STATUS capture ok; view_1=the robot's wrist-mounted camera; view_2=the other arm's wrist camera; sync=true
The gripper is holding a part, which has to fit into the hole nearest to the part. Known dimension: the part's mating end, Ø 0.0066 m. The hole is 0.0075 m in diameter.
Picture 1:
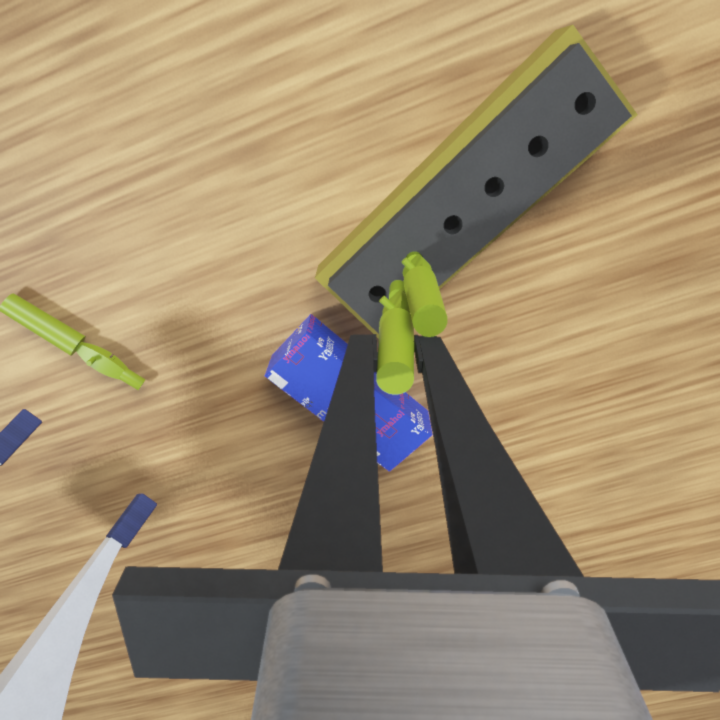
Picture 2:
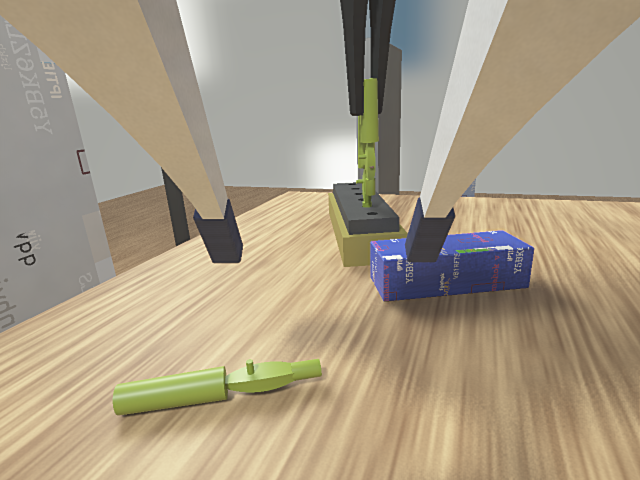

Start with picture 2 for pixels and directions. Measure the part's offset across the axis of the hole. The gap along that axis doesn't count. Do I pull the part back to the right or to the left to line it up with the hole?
right
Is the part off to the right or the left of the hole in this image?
The left
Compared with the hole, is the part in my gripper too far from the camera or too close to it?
It's too far from the camera.
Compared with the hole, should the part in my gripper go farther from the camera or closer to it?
It should go closer to the camera.
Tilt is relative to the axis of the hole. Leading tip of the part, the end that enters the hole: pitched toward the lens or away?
Away
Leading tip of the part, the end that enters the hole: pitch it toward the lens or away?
Toward the lens
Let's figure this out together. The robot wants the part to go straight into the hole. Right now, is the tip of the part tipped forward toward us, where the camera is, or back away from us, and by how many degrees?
Back away from us, 3.7 degrees.
